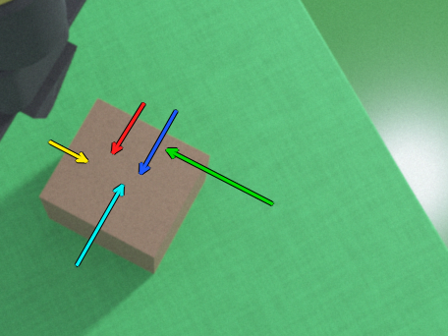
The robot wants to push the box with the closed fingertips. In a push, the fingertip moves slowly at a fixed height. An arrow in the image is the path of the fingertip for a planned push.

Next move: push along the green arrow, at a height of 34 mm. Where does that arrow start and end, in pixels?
From [271, 203] to [168, 150]

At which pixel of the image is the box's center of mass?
[126, 188]

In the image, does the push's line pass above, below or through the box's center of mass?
Above it

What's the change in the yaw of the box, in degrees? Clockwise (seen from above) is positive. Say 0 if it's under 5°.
-26
